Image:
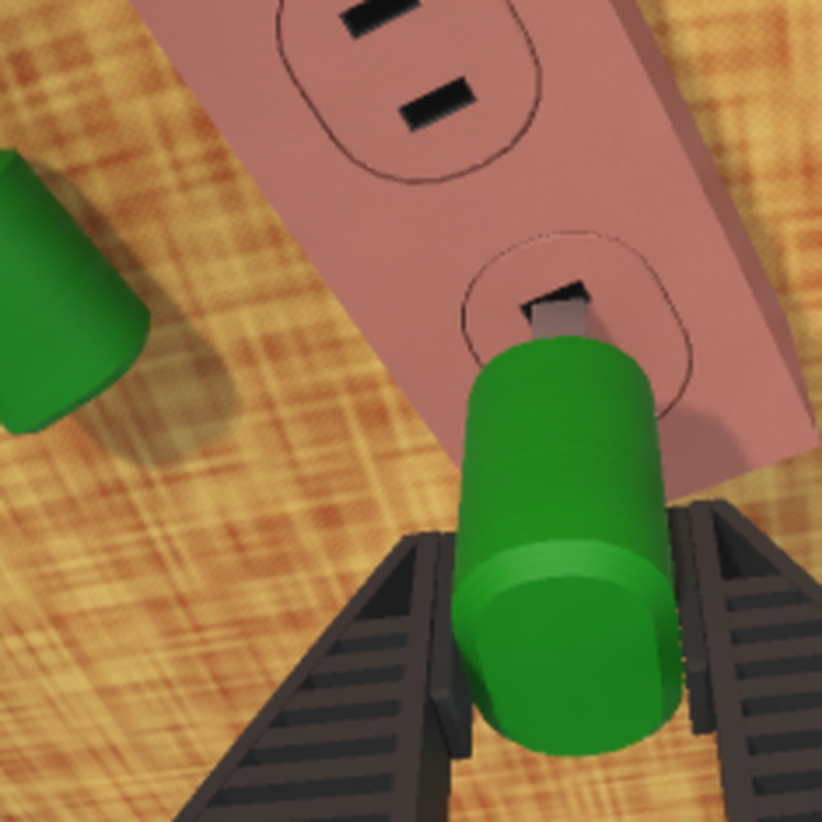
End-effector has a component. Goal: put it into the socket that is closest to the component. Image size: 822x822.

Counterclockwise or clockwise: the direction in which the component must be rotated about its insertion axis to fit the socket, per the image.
counterclockwise
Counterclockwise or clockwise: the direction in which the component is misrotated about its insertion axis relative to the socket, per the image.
clockwise
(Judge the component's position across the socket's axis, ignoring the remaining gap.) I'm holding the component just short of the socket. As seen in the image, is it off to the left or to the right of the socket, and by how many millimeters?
To the left, 1.6 mm
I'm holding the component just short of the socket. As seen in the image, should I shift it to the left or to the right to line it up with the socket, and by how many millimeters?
To the right, 1.6 mm
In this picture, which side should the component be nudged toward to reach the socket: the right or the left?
It should be nudged toward the right.
